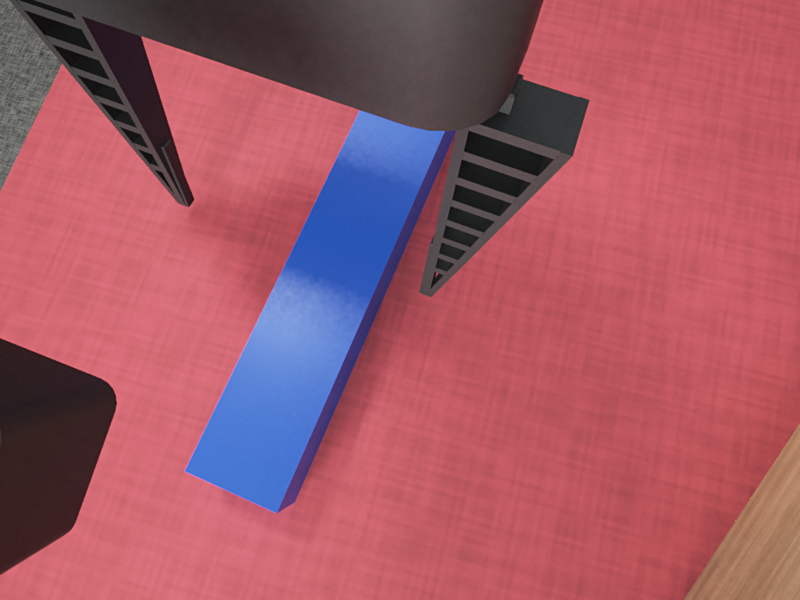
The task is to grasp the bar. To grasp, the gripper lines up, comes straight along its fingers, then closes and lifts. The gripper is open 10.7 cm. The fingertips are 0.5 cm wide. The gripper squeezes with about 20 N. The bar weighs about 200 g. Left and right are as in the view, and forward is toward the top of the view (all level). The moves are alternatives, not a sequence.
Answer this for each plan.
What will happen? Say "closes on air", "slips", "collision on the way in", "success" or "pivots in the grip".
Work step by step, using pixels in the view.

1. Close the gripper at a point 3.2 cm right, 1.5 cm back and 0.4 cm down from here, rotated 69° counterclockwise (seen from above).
Open fingertips: (289, 372) and (460, 194)
Their height above the table: 0.4 cm
Way in: a finger hits the bar at (247, 356).
Answer: collision on the way in

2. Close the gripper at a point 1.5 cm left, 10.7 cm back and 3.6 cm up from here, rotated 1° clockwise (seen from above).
Open fingertips: (74, 460) and (375, 598)
Their height above the table: 4.4 cm
Way in: clear.
Between the pads: nothing. They close 4.9 cm to the side of it.
Answer: closes on air
